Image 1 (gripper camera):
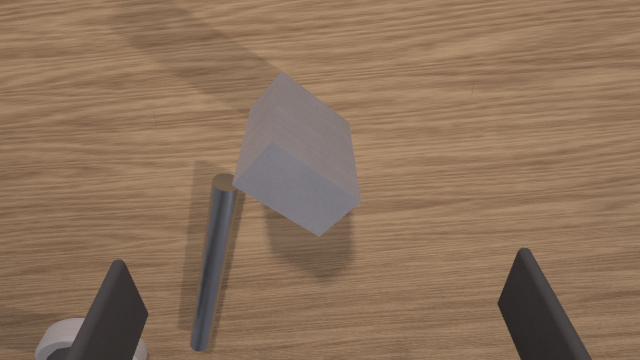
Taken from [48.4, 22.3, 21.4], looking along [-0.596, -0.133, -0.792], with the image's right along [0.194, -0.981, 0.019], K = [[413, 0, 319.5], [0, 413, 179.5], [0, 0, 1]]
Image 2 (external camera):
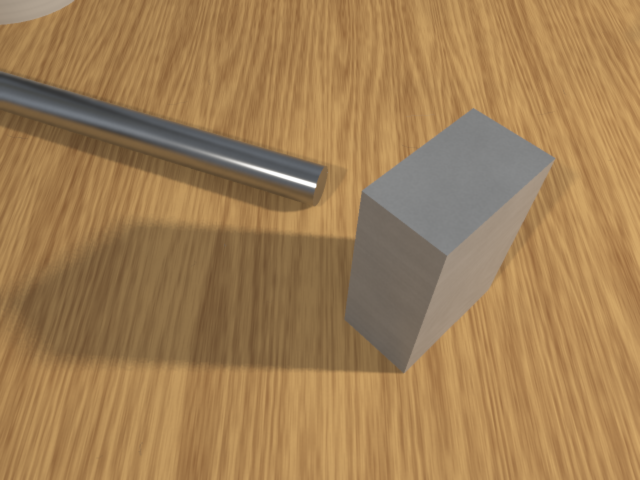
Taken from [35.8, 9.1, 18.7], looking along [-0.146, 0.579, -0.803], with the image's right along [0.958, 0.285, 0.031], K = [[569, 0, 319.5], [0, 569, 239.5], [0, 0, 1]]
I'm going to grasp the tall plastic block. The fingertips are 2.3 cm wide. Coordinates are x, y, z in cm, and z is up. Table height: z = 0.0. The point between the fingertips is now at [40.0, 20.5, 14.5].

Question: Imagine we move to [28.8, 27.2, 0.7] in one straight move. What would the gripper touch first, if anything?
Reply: The tall plastic block

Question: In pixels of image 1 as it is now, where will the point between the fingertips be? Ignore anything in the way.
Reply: [184, 210]

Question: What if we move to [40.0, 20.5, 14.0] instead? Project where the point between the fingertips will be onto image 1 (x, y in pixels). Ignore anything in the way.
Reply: [321, 265]

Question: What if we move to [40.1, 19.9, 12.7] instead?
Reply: [339, 230]

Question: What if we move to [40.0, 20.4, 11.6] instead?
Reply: [321, 205]

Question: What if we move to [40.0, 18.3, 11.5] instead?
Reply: [384, 214]

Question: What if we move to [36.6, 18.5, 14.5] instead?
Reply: [362, 356]

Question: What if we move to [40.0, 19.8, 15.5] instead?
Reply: [349, 317]

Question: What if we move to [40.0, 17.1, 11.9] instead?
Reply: [424, 227]

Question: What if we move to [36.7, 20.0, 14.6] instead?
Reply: [314, 354]
